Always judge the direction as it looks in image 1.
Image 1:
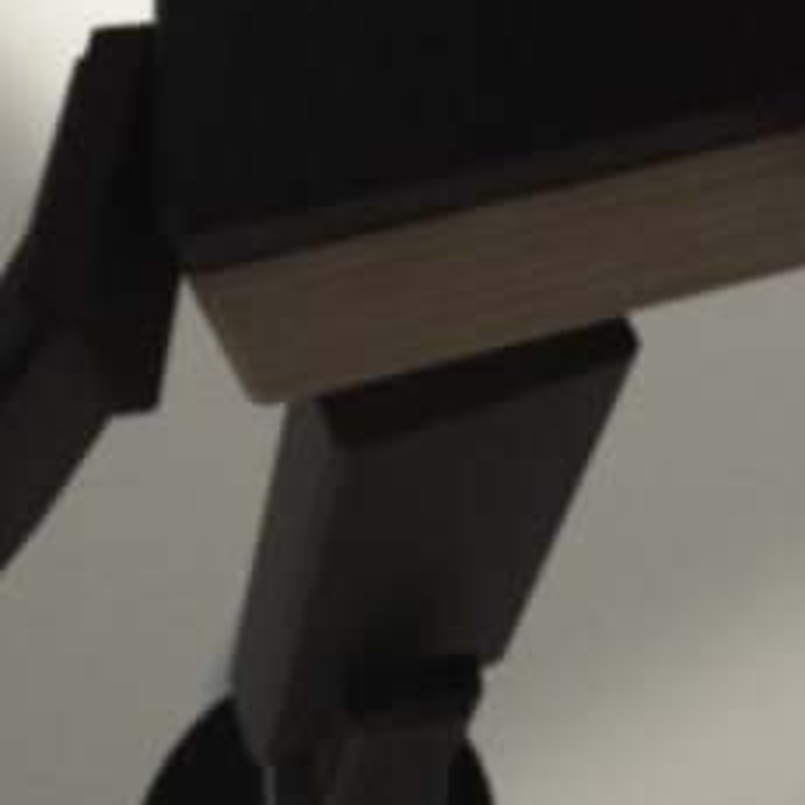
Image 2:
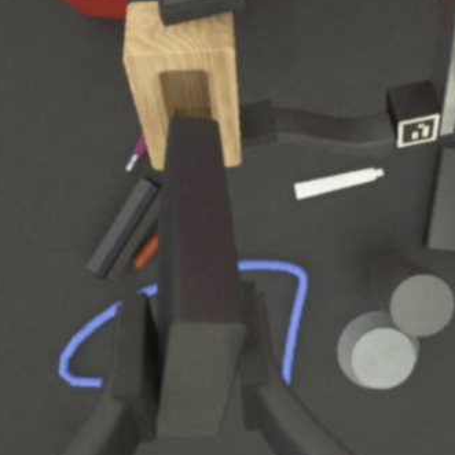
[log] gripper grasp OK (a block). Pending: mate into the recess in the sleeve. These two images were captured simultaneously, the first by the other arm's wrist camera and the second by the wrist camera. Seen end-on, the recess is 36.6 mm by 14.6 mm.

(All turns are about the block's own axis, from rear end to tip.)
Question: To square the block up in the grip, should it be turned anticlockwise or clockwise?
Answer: clockwise
